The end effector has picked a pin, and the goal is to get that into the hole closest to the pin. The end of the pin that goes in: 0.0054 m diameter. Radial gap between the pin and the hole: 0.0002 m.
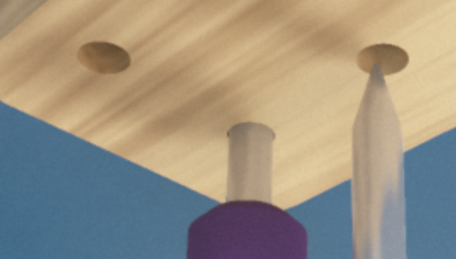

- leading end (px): (376, 66)
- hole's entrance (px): (382, 60)
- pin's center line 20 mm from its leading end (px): (378, 231)
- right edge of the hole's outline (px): (409, 59)
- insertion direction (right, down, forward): [0.00, -0.93, 0.38]
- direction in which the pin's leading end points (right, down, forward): [0.00, -0.93, 0.38]

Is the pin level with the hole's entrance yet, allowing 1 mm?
yes
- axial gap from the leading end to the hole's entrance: 0 mm

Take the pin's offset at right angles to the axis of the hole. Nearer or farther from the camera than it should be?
farther

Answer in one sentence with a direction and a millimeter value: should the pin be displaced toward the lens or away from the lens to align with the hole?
It should be displaced 1 mm toward the lens.

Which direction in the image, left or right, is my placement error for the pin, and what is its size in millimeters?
Left, 1 mm

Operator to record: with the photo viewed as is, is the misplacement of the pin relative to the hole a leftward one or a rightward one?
Leftward
